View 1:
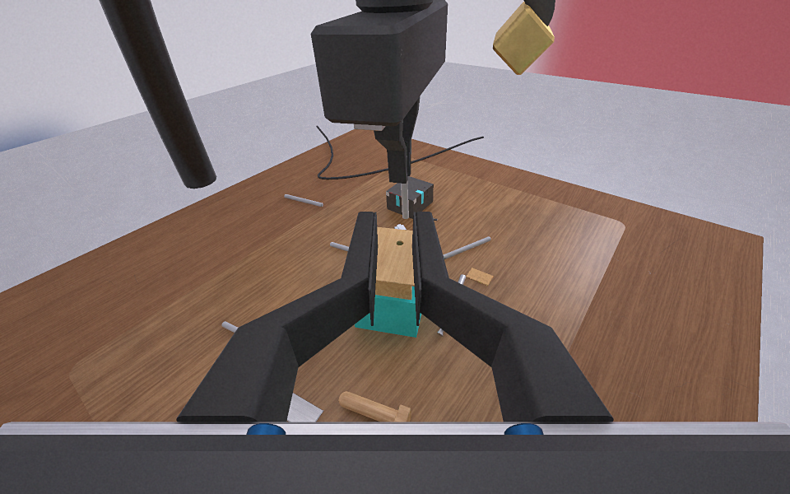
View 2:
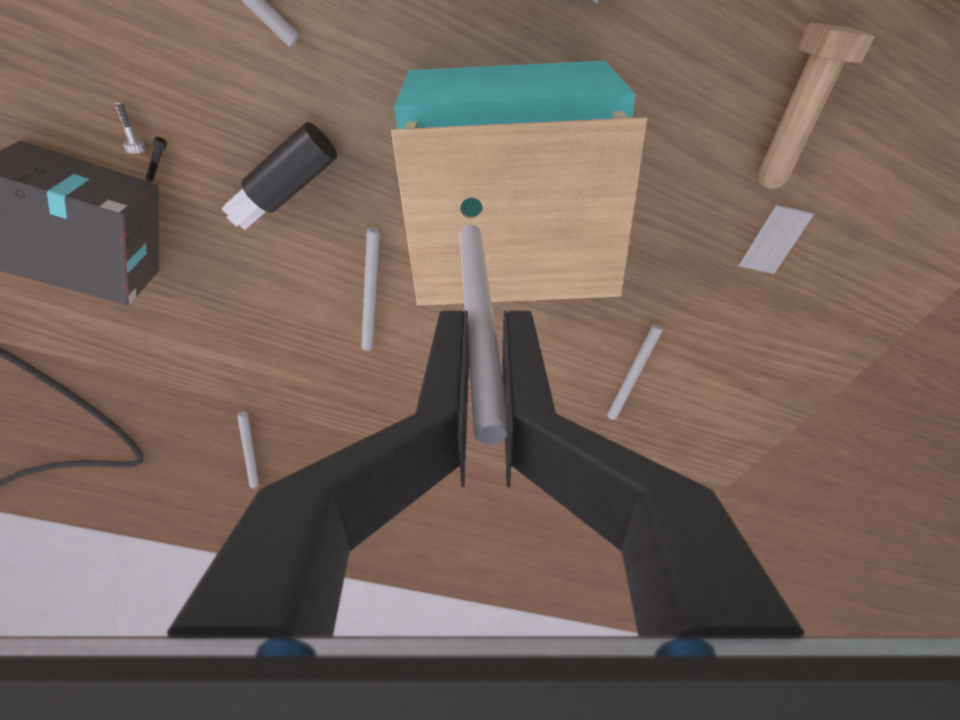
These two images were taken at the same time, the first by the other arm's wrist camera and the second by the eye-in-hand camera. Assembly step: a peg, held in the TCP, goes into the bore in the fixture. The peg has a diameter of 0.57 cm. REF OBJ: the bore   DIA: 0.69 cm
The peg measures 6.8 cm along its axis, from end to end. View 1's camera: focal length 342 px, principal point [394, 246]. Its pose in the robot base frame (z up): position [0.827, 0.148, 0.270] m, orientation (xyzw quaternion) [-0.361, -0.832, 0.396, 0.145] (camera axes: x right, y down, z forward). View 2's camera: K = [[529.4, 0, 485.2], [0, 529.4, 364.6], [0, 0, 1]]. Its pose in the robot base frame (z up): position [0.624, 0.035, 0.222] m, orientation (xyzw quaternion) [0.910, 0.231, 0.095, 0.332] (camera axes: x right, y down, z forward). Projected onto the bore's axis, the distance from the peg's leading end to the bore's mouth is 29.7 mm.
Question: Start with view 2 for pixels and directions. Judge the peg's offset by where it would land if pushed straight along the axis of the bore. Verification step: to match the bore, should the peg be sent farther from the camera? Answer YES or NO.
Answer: YES
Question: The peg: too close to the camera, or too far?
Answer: Too close
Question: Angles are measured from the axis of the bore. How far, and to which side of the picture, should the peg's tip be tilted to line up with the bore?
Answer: 3.0° to the right
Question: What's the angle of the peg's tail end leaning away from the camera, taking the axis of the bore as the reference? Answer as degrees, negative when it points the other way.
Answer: -0.1
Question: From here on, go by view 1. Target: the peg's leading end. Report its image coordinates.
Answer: [405, 217]
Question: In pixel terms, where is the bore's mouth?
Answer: [399, 243]
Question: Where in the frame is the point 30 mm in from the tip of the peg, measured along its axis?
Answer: [404, 188]
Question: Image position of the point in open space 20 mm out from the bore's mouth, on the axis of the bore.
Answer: [399, 225]
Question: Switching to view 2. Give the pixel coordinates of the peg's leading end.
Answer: [470, 234]
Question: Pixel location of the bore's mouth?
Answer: [471, 208]
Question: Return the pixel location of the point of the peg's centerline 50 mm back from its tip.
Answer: [484, 360]
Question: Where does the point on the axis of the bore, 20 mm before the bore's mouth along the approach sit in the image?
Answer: [471, 239]
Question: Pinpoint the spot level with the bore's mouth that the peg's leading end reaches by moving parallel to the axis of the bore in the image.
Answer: [470, 187]
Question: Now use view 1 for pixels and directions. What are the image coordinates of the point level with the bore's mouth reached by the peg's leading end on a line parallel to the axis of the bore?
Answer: [406, 244]
